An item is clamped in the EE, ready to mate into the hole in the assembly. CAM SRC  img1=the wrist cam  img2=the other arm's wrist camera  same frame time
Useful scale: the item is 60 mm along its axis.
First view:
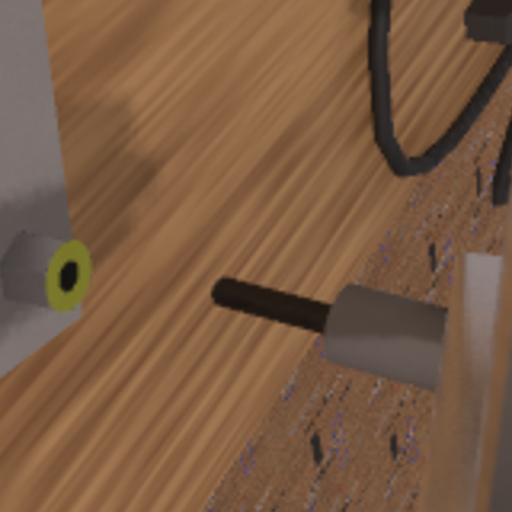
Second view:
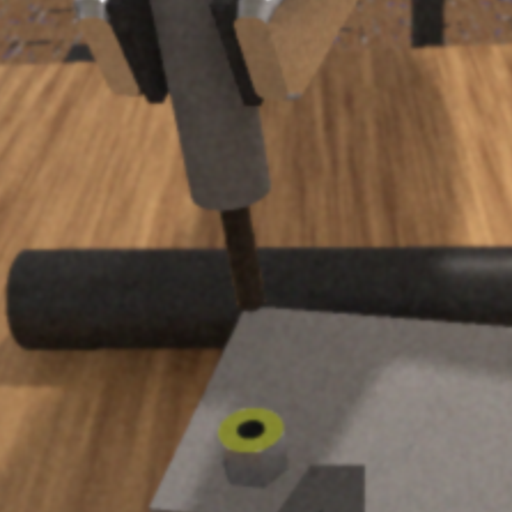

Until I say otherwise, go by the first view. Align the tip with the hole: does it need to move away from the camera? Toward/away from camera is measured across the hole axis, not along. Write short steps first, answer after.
The first view: tip at (217, 289), hole at (68, 276)
The second view: tip at (252, 306), hole at (250, 429)
Let g be the gap along the axis, d the offset away from the first view's camera, and s the offset downward in the first view
s ≈ -2.1 mm
In the first view it looks 18.4 mm out along the axis: 0.83 g + 0.56 d = 18.4
In the second view it looks 16.7 mm out along the axis: 0.75 g - 0.41 d + 0.52 s = 16.7
Solving: g = 23.0 mm, d = -1.3 mm
=> yes
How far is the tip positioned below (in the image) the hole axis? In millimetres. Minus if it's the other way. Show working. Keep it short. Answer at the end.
Tip at (217, 289), hole at (68, 276)
Gap along the axis ≈ 23.1 mm
Pushed straight in, it lands at (67, 260)
Its miss has a component of 15.2 px up in the image
Scale that way ≈ 7.38 px/mm
Offset = 15.2 / 7.38 = 2.1 mm
=> -2.1
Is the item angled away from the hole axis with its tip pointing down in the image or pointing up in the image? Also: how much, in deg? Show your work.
Tip at (217, 289)
20 mm back along its center line: (356, 326)
If it were straight, that would be at (356, 317)
The difference has a component of 9.3 px down in the image
At about 7.93 px/mm, that's 9.3 / 7.93 = 1.2 mm
Its rear end leans asin(1.2 / 20) = 3° that way, so its tip points up in the image
=> up, 3°
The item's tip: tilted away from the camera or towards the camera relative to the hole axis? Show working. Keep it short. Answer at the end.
Tip at (217, 289)
20 mm back along its center line: (356, 326)
If it were straight, that would be at (356, 317)
The difference has a component of 1.8 px away from the camera
At about 3.01 px/mm, that's 1.8 / 3.01 = 0.6 mm
Its rear end leans asin(0.6 / 20) = 2° that way, so its tip points towards the camera
=> towards
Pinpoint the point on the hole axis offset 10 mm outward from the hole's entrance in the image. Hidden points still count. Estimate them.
(131, 288)
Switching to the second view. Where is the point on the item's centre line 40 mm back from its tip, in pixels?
(200, 23)
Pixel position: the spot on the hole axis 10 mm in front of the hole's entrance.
(244, 378)
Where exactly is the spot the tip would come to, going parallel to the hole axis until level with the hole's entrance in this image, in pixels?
(265, 431)
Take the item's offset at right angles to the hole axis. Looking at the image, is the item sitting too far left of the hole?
No
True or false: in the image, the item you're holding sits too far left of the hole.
False
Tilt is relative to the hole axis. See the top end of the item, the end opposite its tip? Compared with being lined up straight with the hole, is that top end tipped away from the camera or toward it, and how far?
Away from the camera, 2 degrees.
